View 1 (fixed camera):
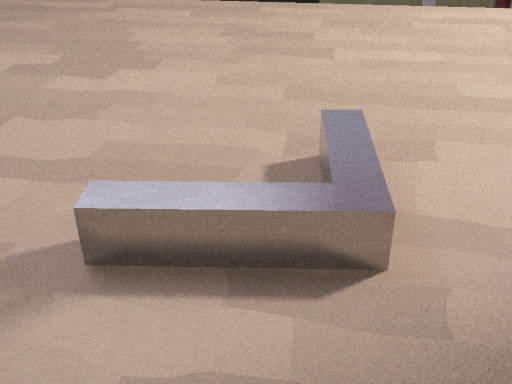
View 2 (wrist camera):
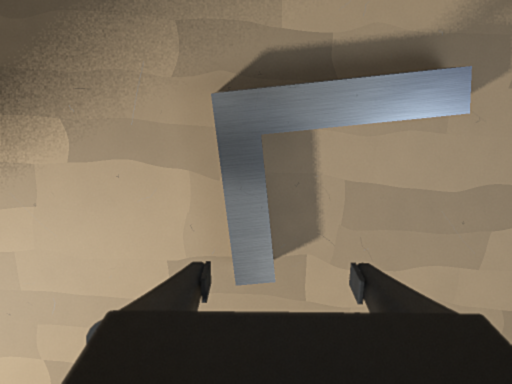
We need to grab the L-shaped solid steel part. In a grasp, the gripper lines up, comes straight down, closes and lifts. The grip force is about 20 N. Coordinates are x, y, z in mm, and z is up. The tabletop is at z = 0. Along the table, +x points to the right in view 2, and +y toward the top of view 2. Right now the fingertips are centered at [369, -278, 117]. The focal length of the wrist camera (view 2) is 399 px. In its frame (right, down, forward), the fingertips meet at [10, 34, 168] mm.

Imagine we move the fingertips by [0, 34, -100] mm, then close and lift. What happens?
A finger hits the L-shaped solid steel part on the way in.

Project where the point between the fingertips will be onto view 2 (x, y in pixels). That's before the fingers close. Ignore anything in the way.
[273, 150]

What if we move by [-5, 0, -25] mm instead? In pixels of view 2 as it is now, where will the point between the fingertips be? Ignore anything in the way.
[266, 249]

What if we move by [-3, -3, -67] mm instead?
[269, 224]

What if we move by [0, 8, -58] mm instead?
[275, 209]

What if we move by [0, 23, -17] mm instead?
[279, 207]

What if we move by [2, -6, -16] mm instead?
[283, 268]

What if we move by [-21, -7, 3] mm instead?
[229, 292]

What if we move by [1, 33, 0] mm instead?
[284, 197]
